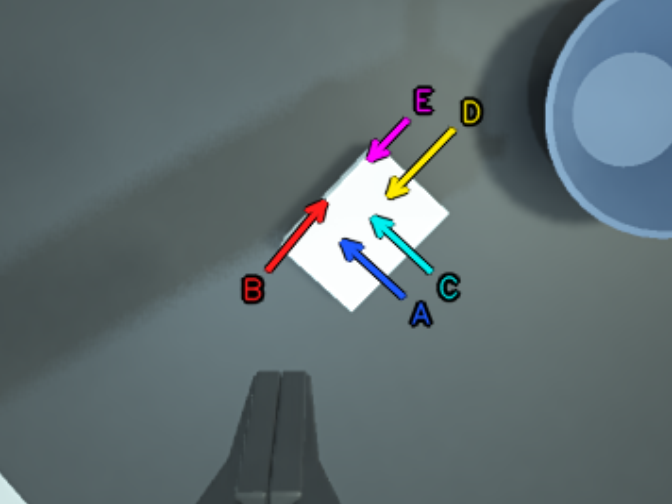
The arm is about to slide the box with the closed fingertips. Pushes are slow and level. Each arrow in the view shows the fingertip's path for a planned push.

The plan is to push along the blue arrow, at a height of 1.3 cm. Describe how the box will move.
It slides, and turns clockwise by about 35° (seen from above).
